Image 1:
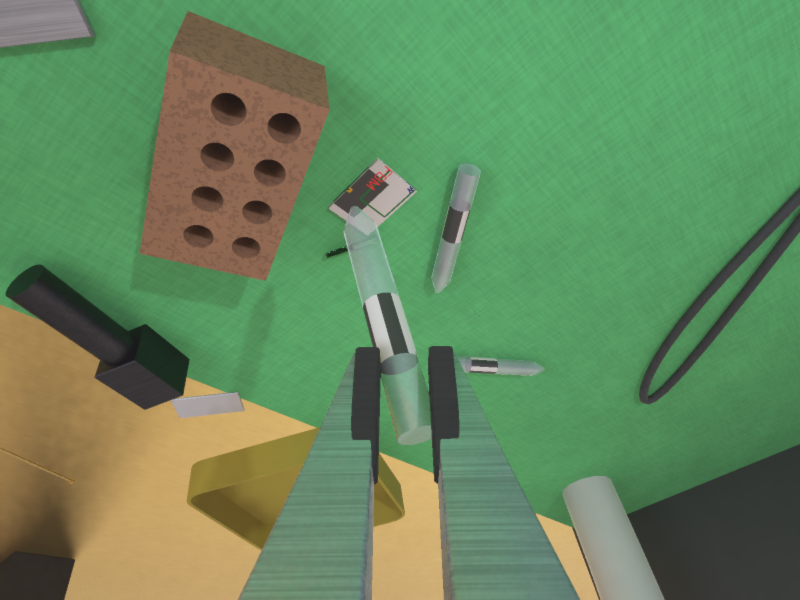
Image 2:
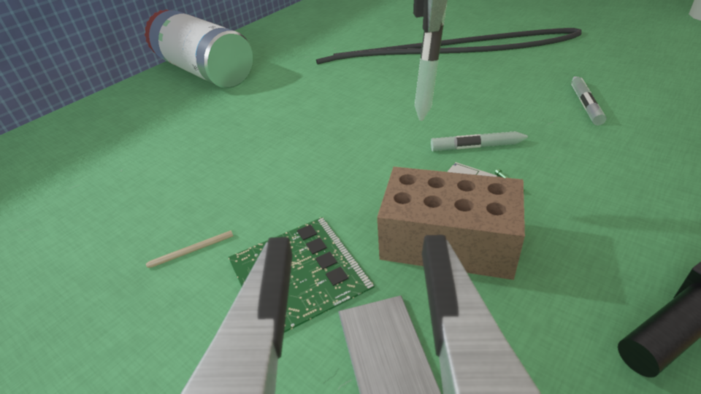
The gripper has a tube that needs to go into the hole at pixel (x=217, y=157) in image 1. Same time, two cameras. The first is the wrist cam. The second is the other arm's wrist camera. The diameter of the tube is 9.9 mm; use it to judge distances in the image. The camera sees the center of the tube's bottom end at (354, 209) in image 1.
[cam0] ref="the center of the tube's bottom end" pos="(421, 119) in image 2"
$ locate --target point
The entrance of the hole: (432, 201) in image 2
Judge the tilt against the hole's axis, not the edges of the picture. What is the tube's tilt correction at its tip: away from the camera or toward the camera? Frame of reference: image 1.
The tip needs 7° away from the camera.
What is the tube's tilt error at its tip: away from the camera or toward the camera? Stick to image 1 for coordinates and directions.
The tip is off by 7° toward the camera.
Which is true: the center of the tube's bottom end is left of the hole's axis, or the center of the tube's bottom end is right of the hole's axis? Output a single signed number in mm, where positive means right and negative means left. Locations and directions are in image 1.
42.1
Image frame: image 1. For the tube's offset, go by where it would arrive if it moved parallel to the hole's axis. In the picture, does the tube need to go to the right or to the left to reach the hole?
It needs to go to the left.
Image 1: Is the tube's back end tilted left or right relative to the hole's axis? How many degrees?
Right, 7 degrees
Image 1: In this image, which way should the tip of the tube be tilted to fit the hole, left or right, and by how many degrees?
Right, 7 degrees
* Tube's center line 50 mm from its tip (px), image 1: (393, 347)
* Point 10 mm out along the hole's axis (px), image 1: (214, 173)
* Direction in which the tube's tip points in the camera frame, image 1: [-0.25, -0.78, 0.57]
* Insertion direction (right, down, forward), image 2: [0.07, 0.76, 0.65]
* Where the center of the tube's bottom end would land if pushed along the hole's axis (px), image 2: (420, 157)
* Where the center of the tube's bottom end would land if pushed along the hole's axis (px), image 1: (347, 161)
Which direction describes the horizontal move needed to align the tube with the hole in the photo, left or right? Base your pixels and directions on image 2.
Right
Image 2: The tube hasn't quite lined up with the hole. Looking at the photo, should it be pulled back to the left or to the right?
It should be pulled back to the right.
